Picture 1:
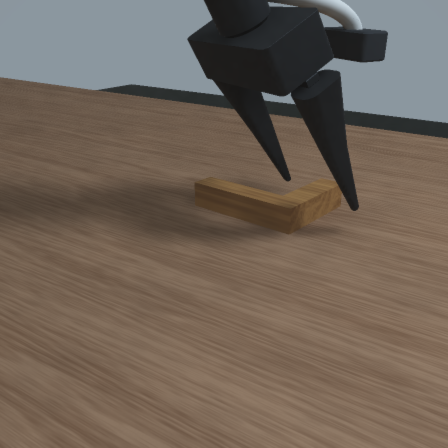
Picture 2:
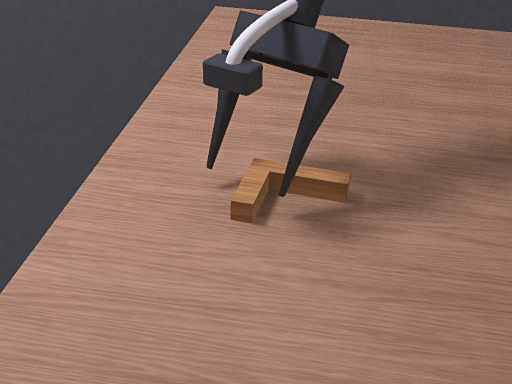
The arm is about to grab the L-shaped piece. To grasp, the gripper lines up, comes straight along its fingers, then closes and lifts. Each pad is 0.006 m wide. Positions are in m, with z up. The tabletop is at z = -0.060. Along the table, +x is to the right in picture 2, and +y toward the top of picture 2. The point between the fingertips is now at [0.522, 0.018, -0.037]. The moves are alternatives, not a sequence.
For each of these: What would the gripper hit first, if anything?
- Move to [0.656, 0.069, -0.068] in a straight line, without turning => The L-shaped piece
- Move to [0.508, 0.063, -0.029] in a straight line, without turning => Nothing
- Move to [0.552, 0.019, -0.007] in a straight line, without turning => Nothing
